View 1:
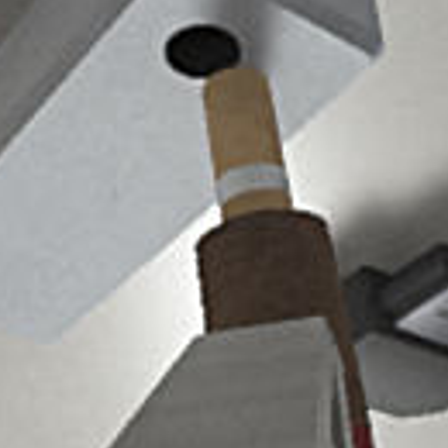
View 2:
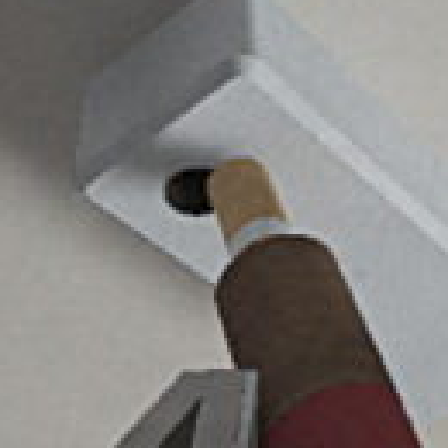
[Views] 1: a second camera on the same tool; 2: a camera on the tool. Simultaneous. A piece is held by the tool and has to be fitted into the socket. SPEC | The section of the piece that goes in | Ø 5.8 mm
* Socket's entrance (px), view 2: [197, 192]
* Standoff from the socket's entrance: 0.7 mm
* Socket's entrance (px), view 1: [202, 52]
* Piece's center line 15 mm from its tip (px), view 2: [279, 290]
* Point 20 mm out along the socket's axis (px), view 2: [195, 369]
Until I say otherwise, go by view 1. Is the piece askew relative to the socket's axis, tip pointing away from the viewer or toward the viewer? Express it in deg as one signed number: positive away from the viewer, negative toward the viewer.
-10
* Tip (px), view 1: [235, 86]
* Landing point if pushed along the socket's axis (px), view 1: [235, 79]
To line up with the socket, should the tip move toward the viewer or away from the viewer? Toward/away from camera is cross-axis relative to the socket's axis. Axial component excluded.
Toward
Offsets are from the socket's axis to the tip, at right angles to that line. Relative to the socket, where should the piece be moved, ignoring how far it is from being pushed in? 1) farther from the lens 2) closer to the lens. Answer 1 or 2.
2
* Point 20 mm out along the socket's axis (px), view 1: [201, 259]
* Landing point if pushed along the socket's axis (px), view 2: [237, 175]
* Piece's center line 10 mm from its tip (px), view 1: [253, 190]
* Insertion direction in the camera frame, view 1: [-0.08, -0.70, 0.71]
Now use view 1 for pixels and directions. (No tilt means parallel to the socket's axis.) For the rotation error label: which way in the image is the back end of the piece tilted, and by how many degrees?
Right, 7°
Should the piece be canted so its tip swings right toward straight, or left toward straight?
Right
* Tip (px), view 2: [237, 180]
